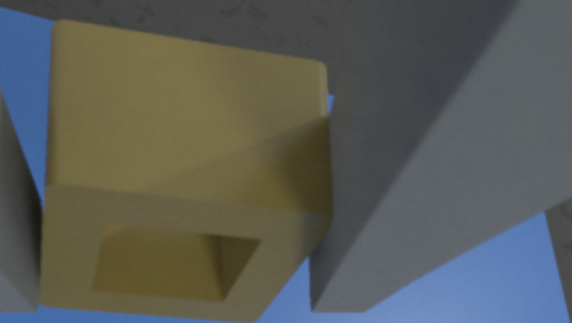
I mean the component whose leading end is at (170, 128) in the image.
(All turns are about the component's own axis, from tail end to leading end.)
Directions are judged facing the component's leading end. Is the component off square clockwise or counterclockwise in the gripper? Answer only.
Counterclockwise
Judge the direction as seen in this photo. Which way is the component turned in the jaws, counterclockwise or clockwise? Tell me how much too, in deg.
Clockwise, 13°
